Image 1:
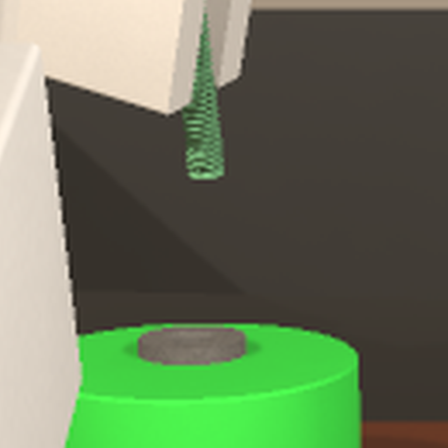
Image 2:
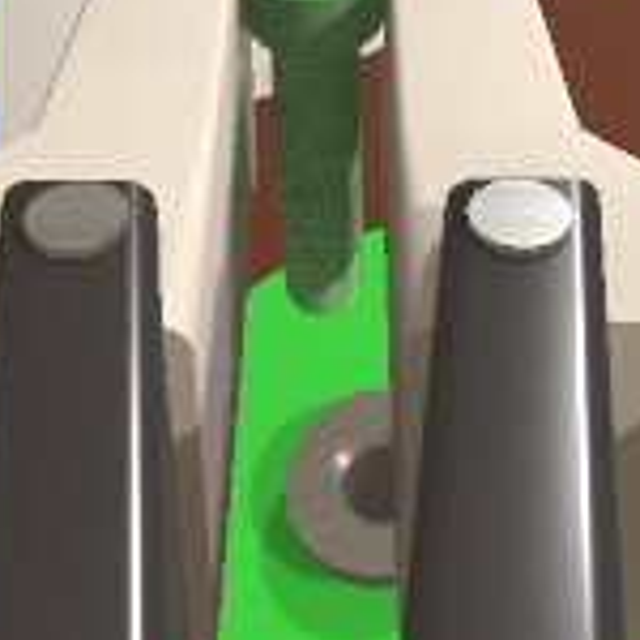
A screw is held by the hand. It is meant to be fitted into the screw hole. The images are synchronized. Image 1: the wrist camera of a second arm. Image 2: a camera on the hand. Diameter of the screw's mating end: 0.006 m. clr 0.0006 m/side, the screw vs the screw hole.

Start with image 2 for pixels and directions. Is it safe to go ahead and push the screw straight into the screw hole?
No. Tilt the screw's upper end 10° to the left and 3° further from the camera, pivoting on its tip. Shift the screw 1.1 mm to the left and 3.1 mm nearer to the camera. Then slide it straight in.
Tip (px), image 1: (206, 174)
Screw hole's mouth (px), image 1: (192, 336)
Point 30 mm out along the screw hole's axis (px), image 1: (188, 154)
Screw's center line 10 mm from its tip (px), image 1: (200, 114)
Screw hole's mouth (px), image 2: (380, 477)
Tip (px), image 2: (322, 284)
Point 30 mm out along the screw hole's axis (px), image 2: (313, 300)
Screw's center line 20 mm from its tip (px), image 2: (317, 126)
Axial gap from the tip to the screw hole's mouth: 26.9 mm
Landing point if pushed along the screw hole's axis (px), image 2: (380, 443)
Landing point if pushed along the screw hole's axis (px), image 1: (209, 338)
